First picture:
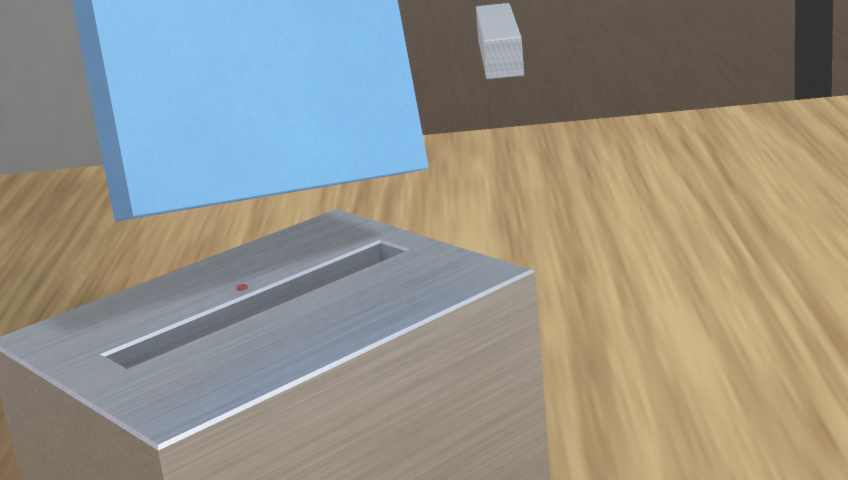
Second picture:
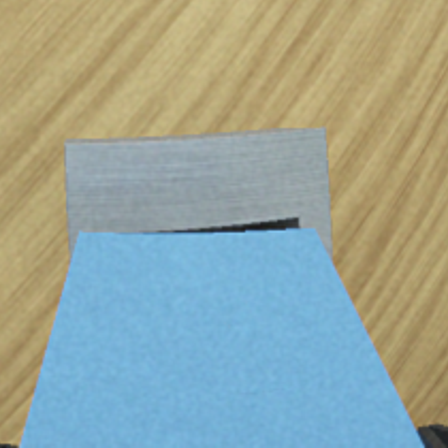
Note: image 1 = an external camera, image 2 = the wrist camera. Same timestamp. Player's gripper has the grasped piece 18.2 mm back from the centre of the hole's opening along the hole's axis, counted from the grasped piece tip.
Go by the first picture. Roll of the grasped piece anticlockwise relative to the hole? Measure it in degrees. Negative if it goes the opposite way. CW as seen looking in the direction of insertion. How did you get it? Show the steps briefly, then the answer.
Across its tip, its midline runs from x=123, y=219 to x=417, y=171
Matched to the hole, that would run from x=125, y=219 to x=414, y=171
So it's rolled about 1° clockwise
So: -1
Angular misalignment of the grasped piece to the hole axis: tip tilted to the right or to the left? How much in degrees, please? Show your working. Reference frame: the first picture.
Tip at x=282, y=193
20 mm back along its center line: x=259, y=73
If it were straight, that would be at x=265, y=74
The difference has a component of 4.6 px to the left
At about 6.23 px/mm, that's 4.6 / 6.23 = 0.7 mm
Its rear end leans asin(0.7 / 20) = 2° that way, so its tip points to the right
So: Right, 2°
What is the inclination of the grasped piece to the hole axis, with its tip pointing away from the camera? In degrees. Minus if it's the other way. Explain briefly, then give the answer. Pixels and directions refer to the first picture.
If it were straight, the grasped piece would be seen about 72° from end-on
It's seen about 92° from end-on
Its rear end leans 92 - 72 = 20° further from the camera, so its tip points nearer to the camera
So: -20
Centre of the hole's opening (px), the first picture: x=265, y=298
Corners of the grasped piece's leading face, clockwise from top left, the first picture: x=114, y=221, x=133, y=217, x=428, y=168, x=405, y=173
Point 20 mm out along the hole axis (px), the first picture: x=248, y=187
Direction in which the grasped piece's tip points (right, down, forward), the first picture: [0.18, 0.98, 0.03]
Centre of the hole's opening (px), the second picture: x=200, y=242
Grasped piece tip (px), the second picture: x=197, y=244
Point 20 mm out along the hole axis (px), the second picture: x=217, y=257
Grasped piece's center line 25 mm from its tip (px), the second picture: x=203, y=302
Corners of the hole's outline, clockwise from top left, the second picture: x=93, y=235, x=299, y=217, x=300, y=242, x=94, y=262
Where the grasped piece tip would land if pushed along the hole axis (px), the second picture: x=184, y=232
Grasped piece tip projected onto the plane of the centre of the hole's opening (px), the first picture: x=297, y=294
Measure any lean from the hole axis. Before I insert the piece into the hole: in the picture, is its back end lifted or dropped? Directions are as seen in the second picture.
Dropped
